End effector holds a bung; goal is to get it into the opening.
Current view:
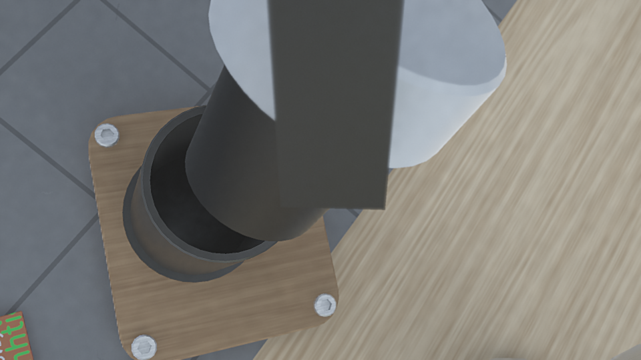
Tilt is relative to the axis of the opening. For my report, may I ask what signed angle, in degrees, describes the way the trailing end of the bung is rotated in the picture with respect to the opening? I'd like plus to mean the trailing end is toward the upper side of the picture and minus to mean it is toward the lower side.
+28°
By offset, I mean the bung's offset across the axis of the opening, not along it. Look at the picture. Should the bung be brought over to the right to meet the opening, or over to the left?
left
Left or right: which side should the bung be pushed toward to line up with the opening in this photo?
left
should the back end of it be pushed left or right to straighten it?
left
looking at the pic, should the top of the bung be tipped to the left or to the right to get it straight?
left
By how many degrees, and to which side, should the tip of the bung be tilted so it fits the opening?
13° to the right
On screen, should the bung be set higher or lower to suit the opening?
higher
